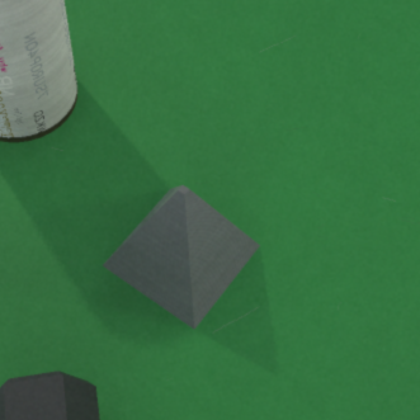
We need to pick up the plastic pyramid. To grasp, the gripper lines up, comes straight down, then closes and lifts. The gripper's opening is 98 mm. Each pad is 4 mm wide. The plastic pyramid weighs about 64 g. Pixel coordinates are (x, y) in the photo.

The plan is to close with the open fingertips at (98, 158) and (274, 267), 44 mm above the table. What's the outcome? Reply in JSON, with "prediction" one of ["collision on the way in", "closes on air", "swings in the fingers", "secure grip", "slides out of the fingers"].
{"prediction": "secure grip"}
